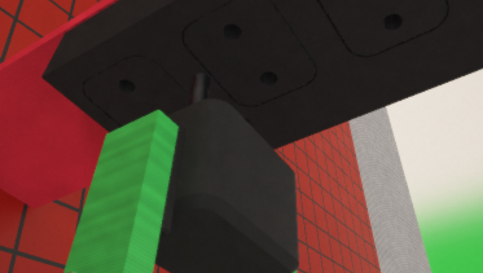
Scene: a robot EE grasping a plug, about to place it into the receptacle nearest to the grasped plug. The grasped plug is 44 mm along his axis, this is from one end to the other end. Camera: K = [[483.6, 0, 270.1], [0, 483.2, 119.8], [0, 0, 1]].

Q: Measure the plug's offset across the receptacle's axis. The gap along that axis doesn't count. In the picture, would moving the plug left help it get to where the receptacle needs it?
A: No
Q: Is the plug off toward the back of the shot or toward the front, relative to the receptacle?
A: Toward the back
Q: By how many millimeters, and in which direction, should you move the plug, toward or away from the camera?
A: 4 mm toward the camera
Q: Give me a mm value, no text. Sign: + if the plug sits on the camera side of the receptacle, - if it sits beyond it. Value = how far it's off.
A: -4
